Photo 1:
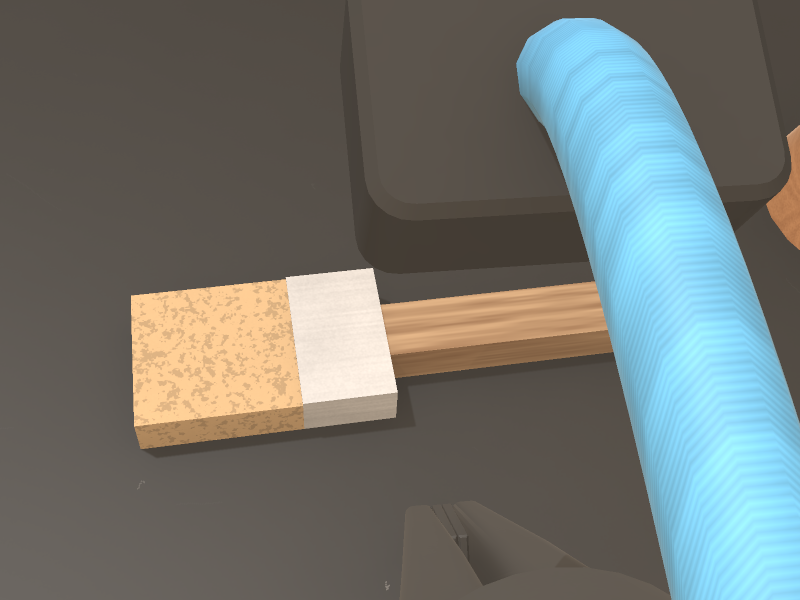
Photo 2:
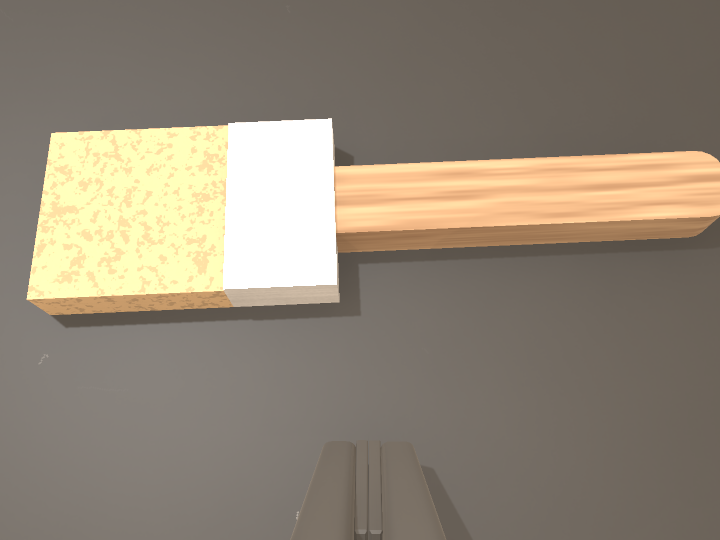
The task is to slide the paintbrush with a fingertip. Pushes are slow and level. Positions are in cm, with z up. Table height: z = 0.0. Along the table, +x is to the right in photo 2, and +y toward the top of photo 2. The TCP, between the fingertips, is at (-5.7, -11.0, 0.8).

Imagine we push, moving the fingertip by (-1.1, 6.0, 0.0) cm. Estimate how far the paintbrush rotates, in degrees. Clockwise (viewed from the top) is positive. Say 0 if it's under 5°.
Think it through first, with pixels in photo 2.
The push goes from (368, 461) to (324, 209).
In photo 2, it goes mostly up.
The center of mass is at (323, 210). Projected to the push's height, it's at (322, 206).
The push's line passes through the center of mass.
Pushing up, through the center of mass, slides it with almost no turn.
Answer: 0
